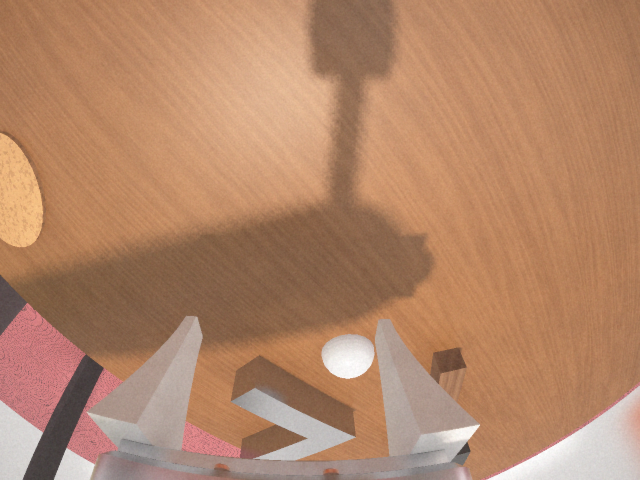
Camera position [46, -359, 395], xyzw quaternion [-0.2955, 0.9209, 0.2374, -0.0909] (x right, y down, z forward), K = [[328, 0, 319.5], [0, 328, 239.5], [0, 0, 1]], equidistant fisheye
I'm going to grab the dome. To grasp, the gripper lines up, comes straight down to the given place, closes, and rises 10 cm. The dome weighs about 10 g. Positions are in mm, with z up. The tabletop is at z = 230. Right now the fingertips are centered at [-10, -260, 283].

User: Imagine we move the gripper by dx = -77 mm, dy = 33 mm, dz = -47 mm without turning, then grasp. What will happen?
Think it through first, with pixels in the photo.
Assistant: Open fingertips: [294, 352] and [411, 349]
Their height above the table: 5 mm
Way in: clear.
The fingers overlap it by 15 mm from their tips.
Width at the pads: 38 mm
Once gripped, the pads press on it about 15° from head-on.
Weight: about 10 g
Center of mass: [348, 359], 7 mm horizontally from the middle of where it's gripped
The pads can hold that.
Answer: It's held firmly, and lifts cleanly.

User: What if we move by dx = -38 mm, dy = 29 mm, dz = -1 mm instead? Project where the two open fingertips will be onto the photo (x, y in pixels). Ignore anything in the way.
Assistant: [241, 381] and [390, 380]

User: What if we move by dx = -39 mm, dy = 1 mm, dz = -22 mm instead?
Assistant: [270, 330] and [417, 328]
